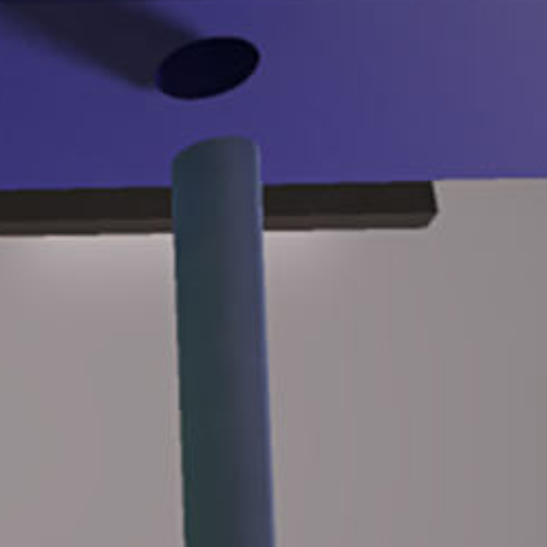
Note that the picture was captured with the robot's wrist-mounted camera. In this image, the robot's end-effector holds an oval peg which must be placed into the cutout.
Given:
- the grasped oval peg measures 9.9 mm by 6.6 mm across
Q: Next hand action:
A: Move the oval peg 0.30 cm toward the camera. Then slide it straight in.
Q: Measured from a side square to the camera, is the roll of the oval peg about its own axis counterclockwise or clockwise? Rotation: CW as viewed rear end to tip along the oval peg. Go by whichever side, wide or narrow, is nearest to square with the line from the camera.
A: clockwise
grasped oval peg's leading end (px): (214, 159)
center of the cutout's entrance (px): (206, 70)
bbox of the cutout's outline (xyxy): [154, 36, 260, 99]
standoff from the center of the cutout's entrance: 0.60 cm
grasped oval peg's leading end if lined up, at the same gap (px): (209, 146)
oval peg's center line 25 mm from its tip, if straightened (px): (227, 476)
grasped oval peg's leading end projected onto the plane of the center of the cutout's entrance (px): (211, 86)
